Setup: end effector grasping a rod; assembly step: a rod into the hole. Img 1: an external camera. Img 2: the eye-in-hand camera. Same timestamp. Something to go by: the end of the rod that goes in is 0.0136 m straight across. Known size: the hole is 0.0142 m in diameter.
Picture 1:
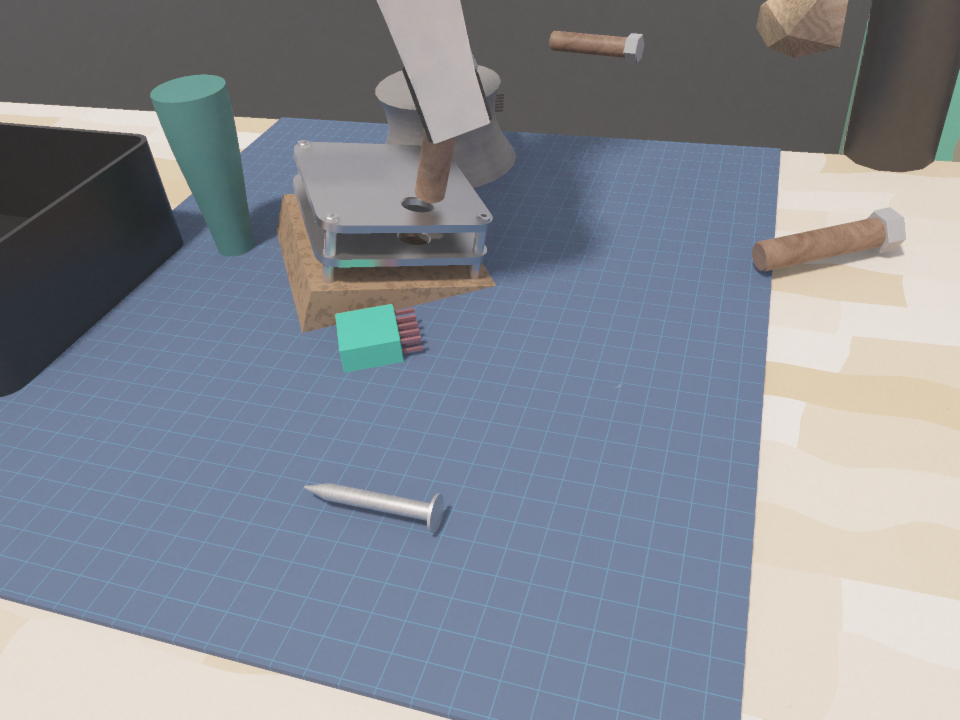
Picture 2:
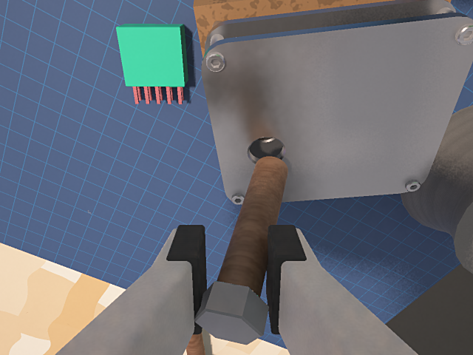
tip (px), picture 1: (429, 194)
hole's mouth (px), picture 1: (417, 204)
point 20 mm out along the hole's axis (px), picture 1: (422, 161)
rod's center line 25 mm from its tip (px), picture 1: (437, 147)
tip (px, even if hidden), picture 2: (271, 168)
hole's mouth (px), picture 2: (266, 152)
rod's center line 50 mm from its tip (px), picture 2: (242, 274)
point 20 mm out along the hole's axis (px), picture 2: (269, 187)
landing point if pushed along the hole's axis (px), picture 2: (271, 161)
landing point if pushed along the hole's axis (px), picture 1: (428, 202)
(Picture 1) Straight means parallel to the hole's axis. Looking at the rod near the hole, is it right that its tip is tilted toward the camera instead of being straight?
No
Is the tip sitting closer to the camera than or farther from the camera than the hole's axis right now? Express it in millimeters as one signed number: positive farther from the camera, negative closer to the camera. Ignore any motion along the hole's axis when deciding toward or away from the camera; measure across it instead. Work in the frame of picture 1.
3
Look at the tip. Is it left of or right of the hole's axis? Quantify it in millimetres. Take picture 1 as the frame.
right, 5 mm
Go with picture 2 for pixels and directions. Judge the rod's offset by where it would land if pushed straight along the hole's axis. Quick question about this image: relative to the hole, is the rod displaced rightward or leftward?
It's displaced rightward.
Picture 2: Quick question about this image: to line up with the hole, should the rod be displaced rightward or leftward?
It should be displaced leftward.
